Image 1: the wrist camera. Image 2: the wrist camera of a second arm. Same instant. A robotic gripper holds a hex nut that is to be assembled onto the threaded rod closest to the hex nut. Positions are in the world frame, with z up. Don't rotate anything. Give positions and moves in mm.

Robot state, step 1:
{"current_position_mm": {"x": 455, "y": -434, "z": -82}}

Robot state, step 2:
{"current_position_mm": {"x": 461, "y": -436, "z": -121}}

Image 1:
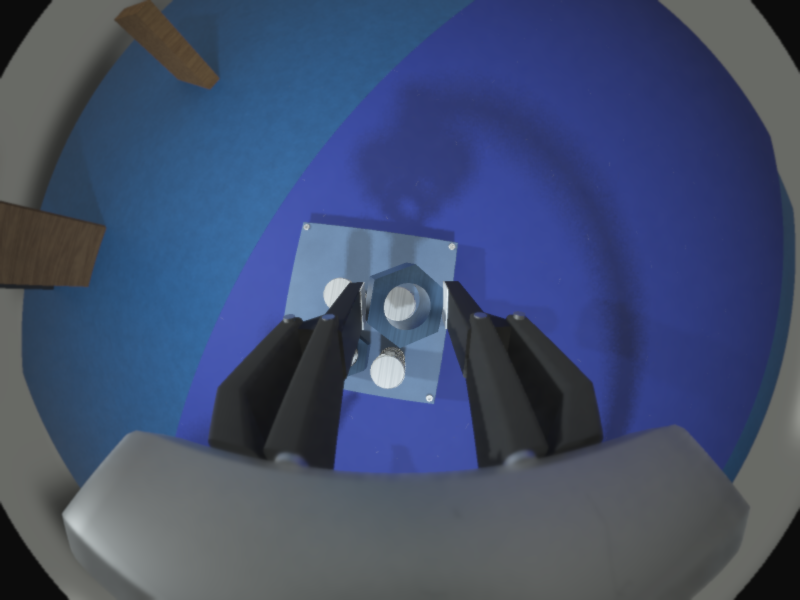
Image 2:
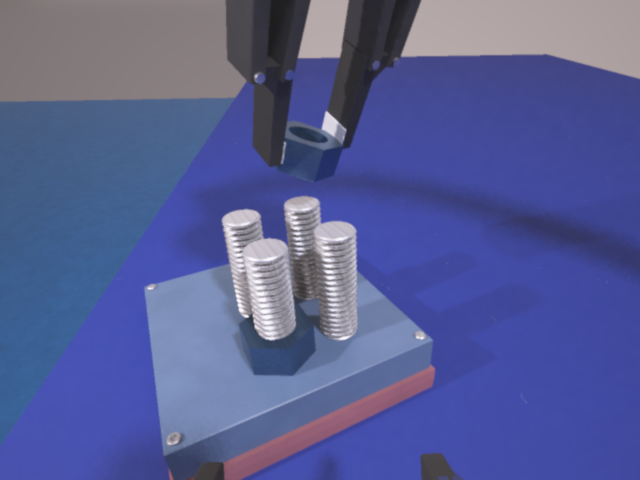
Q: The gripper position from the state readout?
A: {"x": 461, "y": -436, "z": -121}

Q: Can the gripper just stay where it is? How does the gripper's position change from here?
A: {"x": 0, "y": 0, "z": 0}

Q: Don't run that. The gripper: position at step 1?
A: {"x": 455, "y": -434, "z": -82}
